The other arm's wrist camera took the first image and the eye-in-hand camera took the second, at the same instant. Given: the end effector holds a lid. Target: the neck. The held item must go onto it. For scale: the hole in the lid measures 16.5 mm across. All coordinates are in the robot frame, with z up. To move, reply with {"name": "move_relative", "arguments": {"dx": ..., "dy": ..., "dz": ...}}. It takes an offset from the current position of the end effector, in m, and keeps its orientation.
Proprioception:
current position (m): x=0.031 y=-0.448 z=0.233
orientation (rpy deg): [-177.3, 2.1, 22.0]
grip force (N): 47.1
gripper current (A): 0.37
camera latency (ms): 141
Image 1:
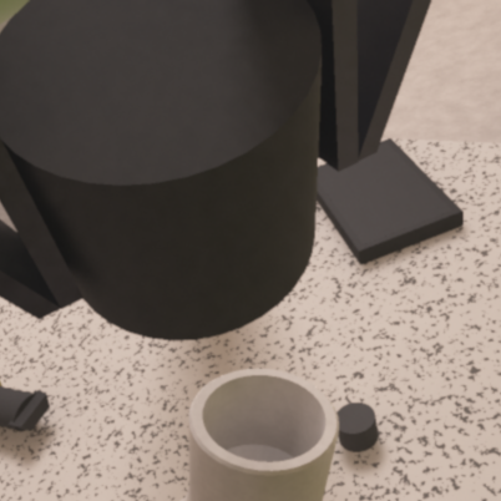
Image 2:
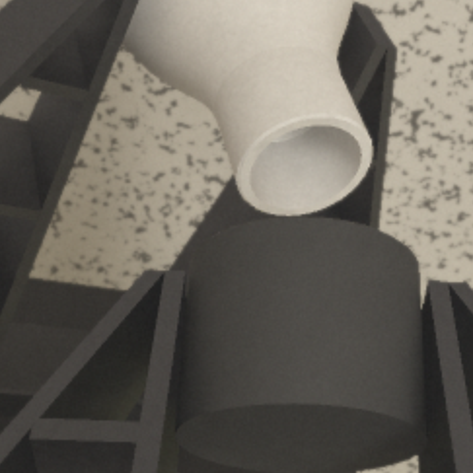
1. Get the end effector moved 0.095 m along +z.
{"name": "move_relative", "arguments": {"dx": 0.000, "dy": 0.000, "dz": 0.095}}
